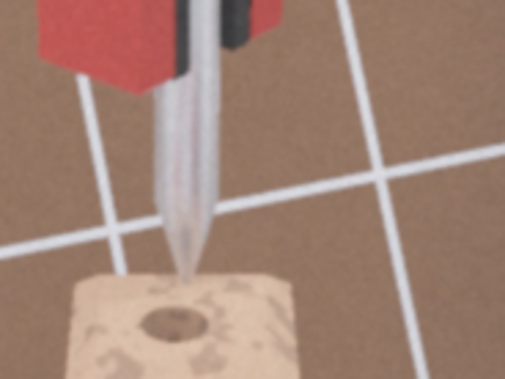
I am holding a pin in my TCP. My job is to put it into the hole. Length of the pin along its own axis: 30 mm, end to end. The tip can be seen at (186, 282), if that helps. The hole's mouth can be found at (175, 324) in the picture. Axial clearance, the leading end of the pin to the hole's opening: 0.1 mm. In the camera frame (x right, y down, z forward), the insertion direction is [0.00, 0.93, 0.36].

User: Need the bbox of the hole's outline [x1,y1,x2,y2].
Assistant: [140, 306, 209, 342]

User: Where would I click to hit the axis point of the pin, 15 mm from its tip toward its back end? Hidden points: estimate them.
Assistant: (186, 94)

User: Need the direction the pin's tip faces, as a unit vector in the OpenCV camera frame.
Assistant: [0.00, 0.93, 0.36]

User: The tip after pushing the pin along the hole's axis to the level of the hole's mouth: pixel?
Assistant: (186, 284)

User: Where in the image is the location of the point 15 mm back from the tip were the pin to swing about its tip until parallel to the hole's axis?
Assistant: (186, 94)

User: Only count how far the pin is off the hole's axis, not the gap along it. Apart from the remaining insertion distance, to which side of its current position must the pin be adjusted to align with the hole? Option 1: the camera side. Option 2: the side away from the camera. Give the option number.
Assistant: 1

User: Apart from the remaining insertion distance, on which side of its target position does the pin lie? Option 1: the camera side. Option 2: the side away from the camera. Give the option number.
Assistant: 2

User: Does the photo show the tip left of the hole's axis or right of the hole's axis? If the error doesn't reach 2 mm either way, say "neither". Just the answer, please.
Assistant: neither

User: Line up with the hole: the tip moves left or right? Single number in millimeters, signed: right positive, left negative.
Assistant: -1
